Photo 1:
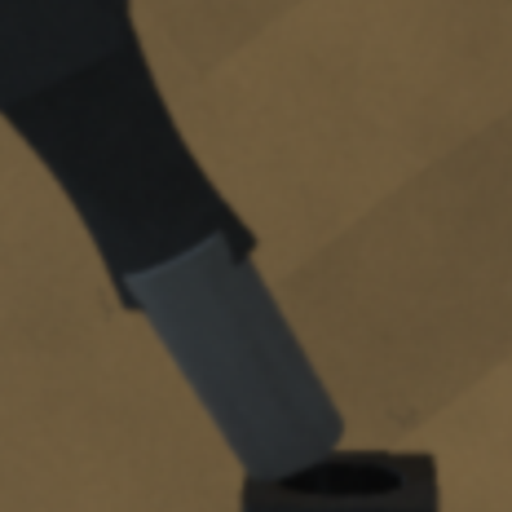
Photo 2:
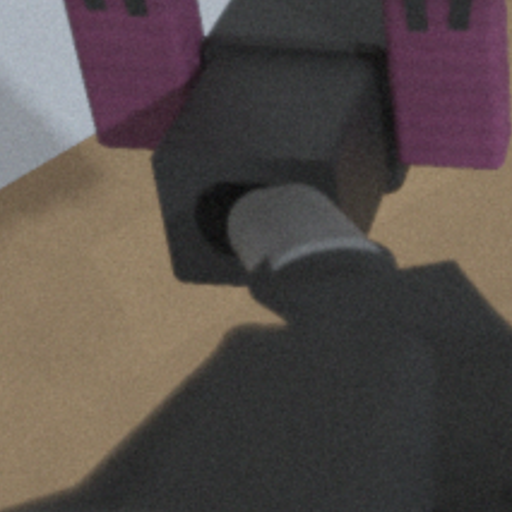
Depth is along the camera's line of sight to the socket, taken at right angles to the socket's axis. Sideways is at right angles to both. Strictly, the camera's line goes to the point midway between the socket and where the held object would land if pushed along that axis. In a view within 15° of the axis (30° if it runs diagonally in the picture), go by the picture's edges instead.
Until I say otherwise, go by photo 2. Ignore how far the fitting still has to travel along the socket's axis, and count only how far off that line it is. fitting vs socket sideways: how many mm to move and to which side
2.3 mm, left
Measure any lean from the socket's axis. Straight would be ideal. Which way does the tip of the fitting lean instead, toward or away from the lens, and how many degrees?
Away from the lens, 29°
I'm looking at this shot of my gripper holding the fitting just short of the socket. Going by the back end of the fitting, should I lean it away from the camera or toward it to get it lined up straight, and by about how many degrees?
Away from the camera, 29°
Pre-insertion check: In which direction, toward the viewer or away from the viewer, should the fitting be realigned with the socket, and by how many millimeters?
Away from the viewer, 4.0 mm
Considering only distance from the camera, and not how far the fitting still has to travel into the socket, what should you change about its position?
Move it farther from the camera
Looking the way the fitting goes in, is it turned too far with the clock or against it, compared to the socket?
Against it
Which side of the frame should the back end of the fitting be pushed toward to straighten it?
Left
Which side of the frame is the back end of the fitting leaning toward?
Right
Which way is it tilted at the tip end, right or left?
left
